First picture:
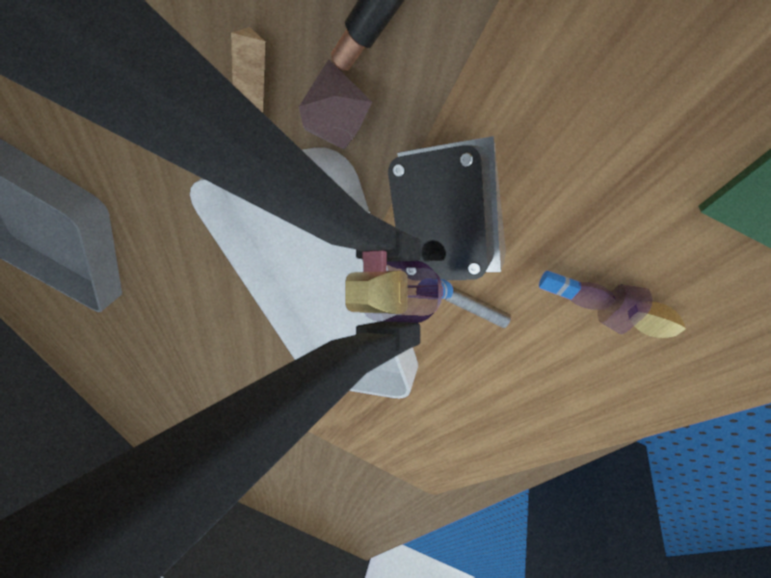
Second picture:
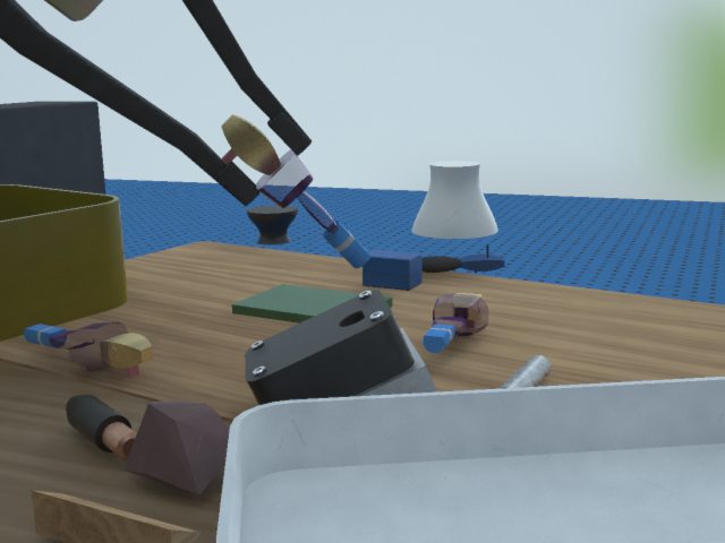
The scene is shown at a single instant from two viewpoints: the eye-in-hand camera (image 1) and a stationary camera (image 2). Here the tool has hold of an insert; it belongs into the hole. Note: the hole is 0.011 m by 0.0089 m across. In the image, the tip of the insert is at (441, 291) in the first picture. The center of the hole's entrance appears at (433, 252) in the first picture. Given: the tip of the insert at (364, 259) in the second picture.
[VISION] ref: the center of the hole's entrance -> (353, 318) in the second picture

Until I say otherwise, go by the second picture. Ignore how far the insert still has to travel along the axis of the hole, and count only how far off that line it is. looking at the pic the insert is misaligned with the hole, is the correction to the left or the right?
to the left
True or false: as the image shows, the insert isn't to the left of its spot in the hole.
True
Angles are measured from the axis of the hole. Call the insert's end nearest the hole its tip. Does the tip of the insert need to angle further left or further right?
Further left
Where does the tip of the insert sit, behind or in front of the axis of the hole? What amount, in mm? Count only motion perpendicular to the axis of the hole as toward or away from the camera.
7.3 mm behind
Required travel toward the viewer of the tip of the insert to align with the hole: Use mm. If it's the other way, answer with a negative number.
7.3
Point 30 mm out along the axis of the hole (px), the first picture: (409, 272)
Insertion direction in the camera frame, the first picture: [0.41, -0.33, 0.85]
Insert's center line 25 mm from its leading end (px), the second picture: (315, 210)
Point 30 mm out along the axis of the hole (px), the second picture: (318, 243)
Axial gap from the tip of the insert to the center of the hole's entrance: 15.9 mm
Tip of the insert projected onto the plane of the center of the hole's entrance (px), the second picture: (382, 298)
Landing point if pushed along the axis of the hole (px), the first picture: (451, 279)
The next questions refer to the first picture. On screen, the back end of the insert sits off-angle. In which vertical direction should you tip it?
Down
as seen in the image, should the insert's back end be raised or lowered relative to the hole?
it should be lowered.
